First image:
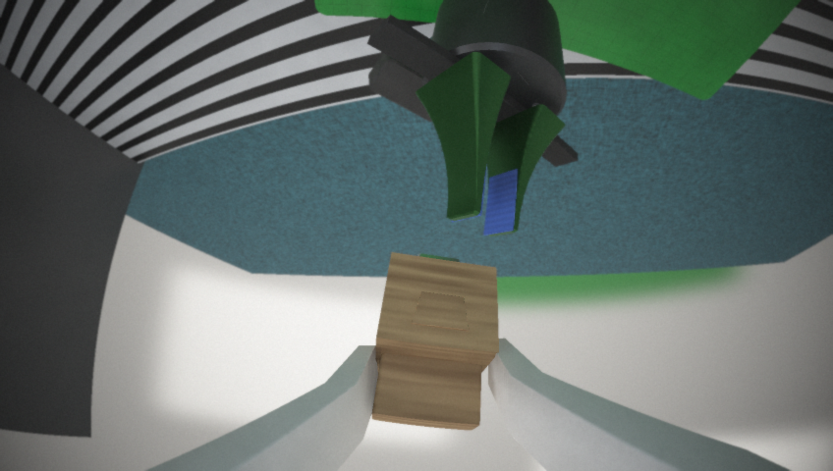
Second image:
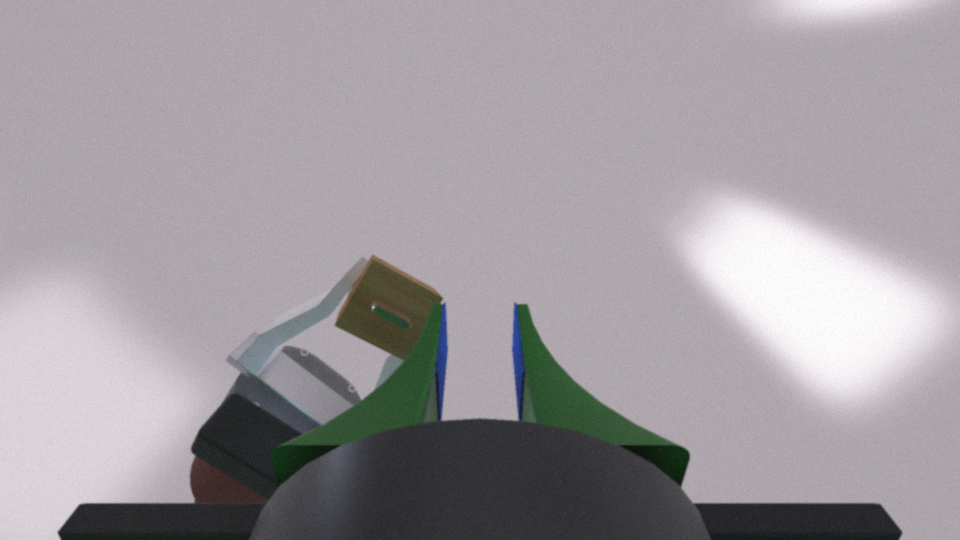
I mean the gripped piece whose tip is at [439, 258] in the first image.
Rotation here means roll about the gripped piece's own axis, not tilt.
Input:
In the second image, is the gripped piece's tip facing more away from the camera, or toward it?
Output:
Toward
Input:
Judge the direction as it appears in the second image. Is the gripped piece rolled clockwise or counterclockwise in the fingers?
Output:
Counterclockwise
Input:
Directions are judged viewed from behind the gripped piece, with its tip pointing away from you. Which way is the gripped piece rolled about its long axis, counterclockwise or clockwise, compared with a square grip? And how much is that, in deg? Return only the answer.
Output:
Clockwise, 10°
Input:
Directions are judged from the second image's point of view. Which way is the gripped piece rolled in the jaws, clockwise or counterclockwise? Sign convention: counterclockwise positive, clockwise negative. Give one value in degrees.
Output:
10
